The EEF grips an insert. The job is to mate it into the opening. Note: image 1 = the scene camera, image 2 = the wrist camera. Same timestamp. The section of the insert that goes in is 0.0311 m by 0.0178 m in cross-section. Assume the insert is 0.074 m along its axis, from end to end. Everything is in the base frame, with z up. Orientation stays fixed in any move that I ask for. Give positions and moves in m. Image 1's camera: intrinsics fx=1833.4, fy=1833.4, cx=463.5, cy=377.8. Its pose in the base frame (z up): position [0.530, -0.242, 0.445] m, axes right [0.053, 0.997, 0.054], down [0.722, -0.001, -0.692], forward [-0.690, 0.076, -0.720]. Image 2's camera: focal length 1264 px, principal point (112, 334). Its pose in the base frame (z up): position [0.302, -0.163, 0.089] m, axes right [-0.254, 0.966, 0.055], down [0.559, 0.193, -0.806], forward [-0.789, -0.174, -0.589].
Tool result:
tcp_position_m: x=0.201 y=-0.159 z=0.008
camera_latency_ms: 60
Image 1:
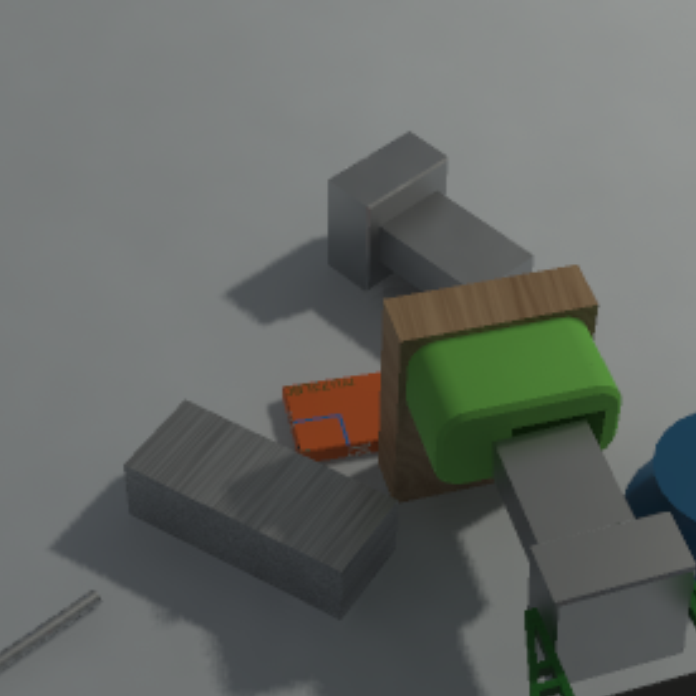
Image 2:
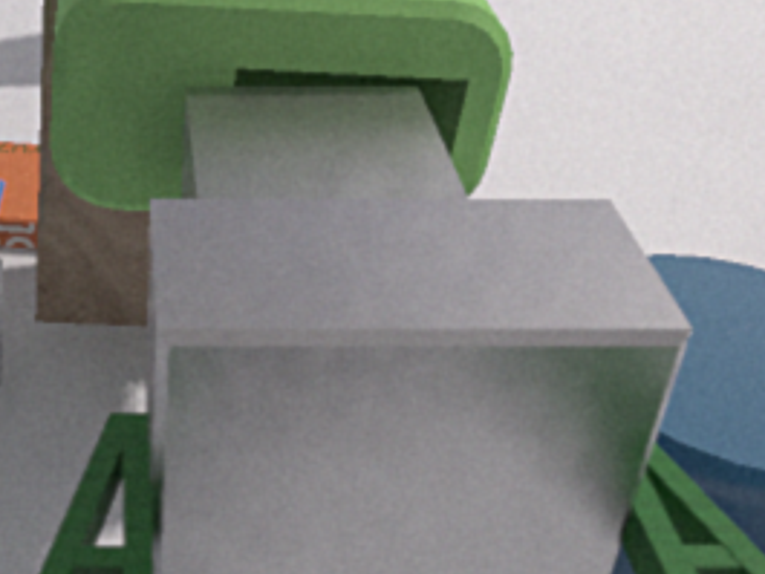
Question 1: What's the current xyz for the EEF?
x=0.201 y=-0.159 z=0.008
